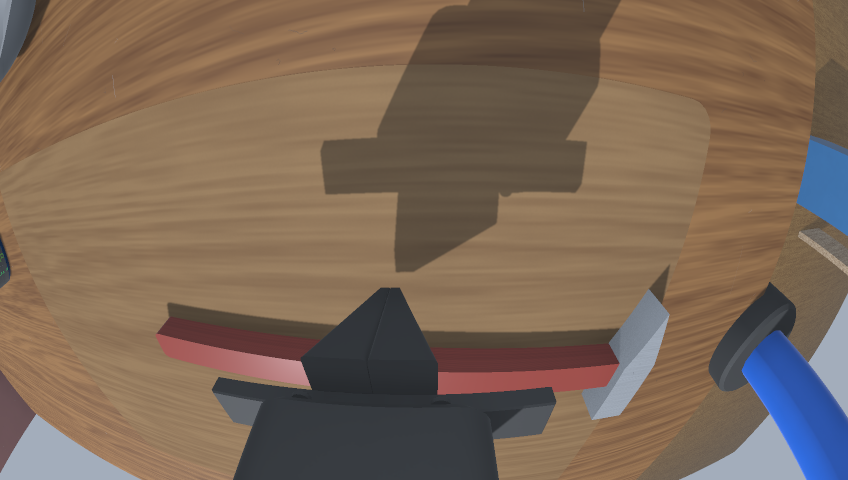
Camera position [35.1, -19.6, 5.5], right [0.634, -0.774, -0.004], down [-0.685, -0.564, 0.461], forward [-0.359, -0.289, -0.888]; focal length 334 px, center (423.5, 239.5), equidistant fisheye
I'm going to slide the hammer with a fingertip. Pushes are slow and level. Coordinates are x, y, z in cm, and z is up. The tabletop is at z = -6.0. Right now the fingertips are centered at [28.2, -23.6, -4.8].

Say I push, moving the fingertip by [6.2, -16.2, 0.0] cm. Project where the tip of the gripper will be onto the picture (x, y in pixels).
[677, 357]

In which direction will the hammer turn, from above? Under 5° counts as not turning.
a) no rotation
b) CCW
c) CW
c
